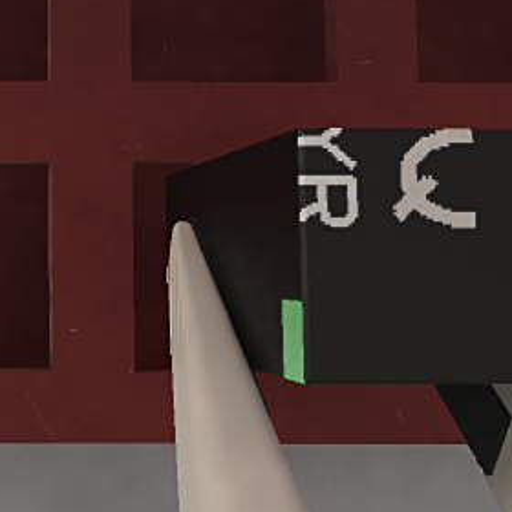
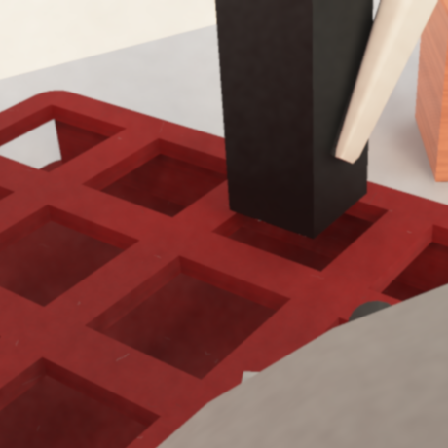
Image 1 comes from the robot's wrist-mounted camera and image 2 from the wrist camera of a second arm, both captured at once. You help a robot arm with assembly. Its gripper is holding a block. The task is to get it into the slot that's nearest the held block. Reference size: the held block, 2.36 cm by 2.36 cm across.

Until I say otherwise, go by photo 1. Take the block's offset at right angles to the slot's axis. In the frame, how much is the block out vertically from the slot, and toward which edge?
1.1 mm, toward the top edge
